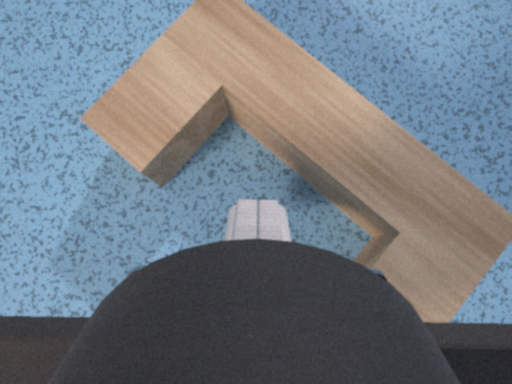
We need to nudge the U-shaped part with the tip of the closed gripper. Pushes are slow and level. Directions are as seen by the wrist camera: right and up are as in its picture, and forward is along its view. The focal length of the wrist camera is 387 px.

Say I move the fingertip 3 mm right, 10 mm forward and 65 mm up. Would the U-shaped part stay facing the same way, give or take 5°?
No

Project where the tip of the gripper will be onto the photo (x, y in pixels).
(264, 36)

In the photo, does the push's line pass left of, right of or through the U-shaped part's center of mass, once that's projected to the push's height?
Left of it

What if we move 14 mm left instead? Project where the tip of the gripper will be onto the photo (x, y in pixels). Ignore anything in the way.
(215, 220)
